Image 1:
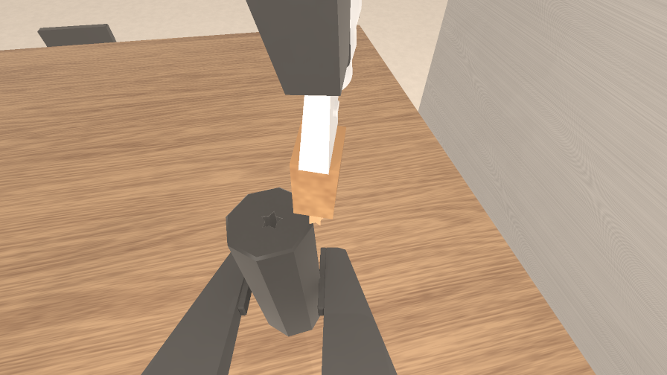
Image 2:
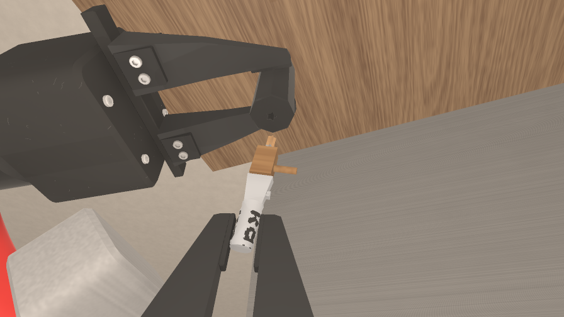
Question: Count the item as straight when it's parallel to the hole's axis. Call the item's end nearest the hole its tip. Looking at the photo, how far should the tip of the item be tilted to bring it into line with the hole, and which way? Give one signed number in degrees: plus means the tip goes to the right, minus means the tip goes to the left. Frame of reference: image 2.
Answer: -7°
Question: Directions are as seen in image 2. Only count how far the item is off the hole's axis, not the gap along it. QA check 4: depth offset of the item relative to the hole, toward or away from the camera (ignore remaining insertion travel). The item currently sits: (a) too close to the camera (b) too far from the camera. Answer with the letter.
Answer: b
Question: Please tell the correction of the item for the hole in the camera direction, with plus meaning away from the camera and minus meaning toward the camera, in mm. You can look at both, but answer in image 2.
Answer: -10 mm
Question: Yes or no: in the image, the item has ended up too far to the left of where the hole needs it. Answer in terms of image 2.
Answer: No
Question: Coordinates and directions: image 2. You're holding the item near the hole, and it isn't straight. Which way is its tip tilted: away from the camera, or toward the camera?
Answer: toward
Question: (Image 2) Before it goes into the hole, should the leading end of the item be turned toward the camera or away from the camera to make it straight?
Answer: away
